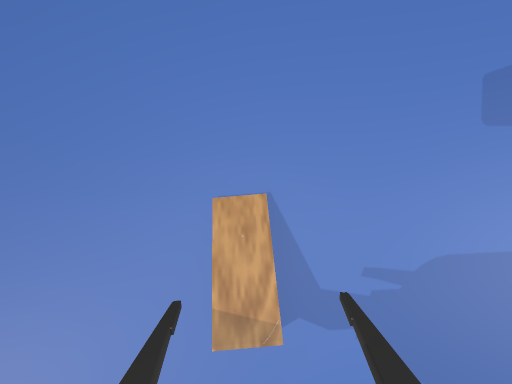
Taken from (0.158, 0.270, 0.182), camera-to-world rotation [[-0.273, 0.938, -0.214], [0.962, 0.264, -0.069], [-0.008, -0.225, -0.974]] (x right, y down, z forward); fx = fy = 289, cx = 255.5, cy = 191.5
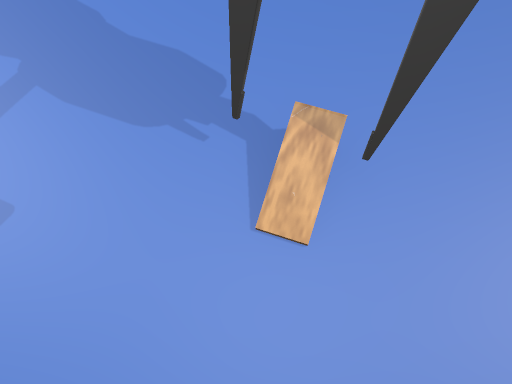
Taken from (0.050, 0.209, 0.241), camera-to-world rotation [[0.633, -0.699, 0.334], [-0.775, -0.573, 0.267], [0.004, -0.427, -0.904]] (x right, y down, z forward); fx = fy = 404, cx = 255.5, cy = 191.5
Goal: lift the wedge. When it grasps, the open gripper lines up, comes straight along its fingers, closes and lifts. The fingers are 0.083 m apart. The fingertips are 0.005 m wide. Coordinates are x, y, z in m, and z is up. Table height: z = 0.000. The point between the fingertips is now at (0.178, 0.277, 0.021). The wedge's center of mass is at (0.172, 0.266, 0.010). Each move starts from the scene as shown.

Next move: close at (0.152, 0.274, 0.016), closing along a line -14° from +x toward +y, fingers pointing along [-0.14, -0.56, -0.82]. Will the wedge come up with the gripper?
No

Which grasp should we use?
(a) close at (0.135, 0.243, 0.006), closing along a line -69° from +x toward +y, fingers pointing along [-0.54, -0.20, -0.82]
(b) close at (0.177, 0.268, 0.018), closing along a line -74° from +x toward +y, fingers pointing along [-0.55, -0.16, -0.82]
(b)

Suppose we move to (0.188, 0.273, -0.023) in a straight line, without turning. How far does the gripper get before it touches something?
About 0.022 m

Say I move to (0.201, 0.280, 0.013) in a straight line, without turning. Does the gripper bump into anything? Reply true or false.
false

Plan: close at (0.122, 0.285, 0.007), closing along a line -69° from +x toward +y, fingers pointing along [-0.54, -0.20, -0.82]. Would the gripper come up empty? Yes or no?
Yes

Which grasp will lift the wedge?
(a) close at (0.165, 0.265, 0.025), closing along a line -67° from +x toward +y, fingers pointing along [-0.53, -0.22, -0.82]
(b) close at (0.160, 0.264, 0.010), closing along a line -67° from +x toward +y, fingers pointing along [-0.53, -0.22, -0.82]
(b)
